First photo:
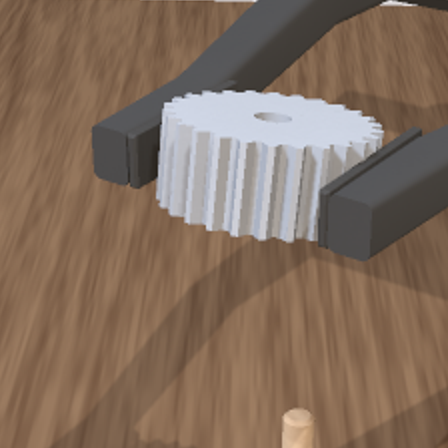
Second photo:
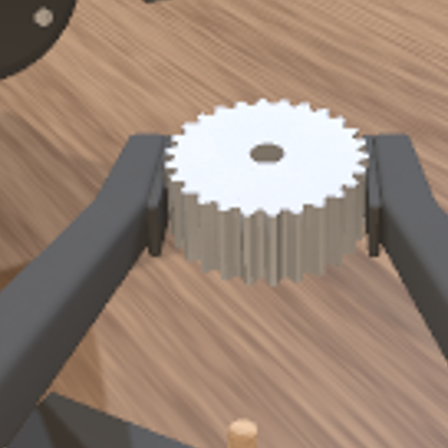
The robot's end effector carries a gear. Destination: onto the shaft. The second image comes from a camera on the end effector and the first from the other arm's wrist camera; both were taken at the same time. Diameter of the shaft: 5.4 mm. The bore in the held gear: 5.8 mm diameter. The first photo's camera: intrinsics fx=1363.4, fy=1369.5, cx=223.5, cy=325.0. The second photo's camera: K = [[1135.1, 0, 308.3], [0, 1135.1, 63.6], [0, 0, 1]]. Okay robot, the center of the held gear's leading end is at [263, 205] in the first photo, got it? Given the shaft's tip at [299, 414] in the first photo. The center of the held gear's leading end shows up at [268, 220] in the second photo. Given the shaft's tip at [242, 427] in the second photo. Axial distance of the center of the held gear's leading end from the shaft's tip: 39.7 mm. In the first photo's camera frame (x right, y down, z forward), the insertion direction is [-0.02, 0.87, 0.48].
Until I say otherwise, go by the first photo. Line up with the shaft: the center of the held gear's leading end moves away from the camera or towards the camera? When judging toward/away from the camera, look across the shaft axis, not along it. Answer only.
away
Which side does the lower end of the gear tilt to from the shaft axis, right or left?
left
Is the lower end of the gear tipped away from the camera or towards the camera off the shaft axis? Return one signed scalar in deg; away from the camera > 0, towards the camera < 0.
-7
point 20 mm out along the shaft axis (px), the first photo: [304, 311]
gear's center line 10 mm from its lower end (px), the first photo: [270, 142]
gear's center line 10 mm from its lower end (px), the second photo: [267, 172]
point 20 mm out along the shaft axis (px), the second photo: [239, 335]
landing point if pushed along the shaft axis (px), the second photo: [271, 405]
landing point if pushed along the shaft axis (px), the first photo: [255, 419]
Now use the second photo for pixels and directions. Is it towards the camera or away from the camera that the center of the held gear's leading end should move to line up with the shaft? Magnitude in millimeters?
towards, 5.5 mm
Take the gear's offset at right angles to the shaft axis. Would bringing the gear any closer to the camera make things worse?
No
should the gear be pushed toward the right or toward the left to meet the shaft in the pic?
toward the left
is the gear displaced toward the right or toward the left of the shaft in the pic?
toward the right
